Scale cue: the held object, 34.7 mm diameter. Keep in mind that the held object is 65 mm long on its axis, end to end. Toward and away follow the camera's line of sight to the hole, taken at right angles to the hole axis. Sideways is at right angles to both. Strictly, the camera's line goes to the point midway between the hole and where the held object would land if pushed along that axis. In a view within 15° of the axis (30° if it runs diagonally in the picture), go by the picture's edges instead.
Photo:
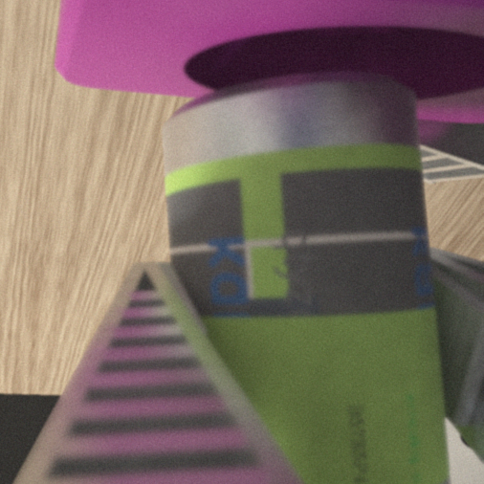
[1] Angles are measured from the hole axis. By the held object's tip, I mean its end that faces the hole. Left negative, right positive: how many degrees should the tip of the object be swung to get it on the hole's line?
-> 10°
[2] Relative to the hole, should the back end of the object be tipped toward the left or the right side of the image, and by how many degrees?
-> Toward the left side, 10 degrees
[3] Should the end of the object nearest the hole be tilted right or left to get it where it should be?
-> right
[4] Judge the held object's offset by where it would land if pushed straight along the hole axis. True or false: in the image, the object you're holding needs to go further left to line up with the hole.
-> False
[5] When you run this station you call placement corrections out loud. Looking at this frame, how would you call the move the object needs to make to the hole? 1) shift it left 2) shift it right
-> 2
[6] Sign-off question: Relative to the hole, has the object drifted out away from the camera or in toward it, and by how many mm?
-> Out away from the camera, 4.2 mm
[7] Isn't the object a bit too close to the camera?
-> No
